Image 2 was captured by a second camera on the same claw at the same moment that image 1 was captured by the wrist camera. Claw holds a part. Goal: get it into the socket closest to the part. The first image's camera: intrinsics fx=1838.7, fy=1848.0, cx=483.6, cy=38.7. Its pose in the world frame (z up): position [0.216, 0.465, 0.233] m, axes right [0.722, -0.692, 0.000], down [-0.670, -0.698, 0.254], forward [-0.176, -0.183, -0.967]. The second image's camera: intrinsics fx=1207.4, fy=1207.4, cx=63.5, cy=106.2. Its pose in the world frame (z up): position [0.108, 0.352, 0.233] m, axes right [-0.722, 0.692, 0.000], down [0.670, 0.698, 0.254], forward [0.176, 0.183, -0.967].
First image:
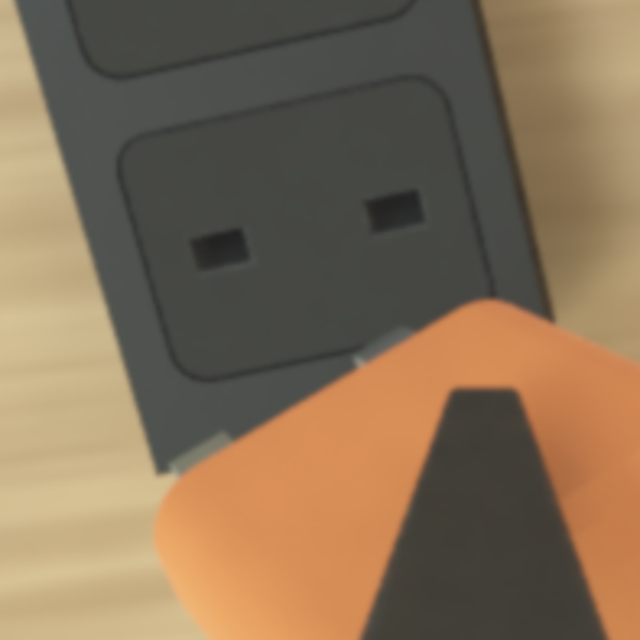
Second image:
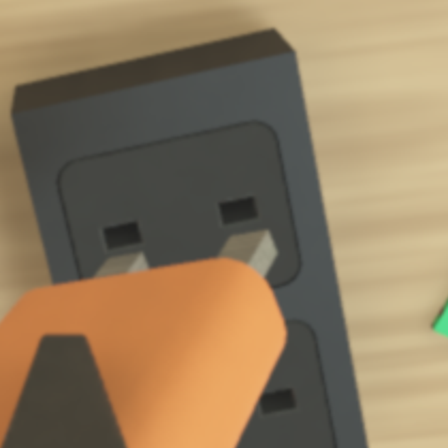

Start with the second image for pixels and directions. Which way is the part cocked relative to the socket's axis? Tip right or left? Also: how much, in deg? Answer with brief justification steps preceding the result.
Tip at x=190, y=254
30 mm back along its center line: x=118, y=361
If it were straight, that would be at x=213, y=338
The difference has a component of 99.1 px left
At about 7.42 px/mm, that's 99.1 / 7.42 = 13.4 mm
Its back end leans asin(13.4 / 30) = 27° that way, so its tip points right
Final answer: 27° right
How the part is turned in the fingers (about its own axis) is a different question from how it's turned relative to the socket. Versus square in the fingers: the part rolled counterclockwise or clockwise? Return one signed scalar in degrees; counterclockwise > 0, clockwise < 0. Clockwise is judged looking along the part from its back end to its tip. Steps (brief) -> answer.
Across its tip, its midline runs from x=186, y=243 to x=195, y=265
Square in the fingers, that would run from x=190, y=243 to x=191, y=265
So it's rolled about 20° counterclockwise
Final answer: +20
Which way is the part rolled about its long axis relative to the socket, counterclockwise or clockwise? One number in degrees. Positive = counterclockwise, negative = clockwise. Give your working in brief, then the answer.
Across its tip, its midline runs from x=186, y=243 to x=195, y=265
Matched to the socket, that would run from x=188, y=242 to x=193, y=265
So it's rolled about 9° counterclockwise
Final answer: +9
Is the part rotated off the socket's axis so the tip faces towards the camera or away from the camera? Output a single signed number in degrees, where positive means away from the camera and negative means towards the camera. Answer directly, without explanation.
-3
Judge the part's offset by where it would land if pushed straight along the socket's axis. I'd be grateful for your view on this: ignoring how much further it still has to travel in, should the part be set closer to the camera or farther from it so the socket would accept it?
farther
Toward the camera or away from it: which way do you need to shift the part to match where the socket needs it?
Away
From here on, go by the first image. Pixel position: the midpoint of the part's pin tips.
x=294, y=407
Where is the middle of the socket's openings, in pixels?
x=307, y=232
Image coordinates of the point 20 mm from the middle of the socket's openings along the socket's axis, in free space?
x=290, y=296
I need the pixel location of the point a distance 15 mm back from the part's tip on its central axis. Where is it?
x=344, y=445
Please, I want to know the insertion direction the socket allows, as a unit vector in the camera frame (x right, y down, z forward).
[0.00, -0.25, 0.97]
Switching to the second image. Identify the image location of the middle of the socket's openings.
x=180, y=223
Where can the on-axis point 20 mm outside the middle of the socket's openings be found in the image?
x=191, y=265
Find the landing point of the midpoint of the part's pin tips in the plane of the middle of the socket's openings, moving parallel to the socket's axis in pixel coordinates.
x=172, y=187
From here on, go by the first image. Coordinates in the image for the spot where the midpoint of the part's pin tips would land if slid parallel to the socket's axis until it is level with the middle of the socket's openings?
x=321, y=286
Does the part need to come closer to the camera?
Yes.
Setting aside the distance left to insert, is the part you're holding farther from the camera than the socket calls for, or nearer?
Farther
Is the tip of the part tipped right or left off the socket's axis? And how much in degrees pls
21° left
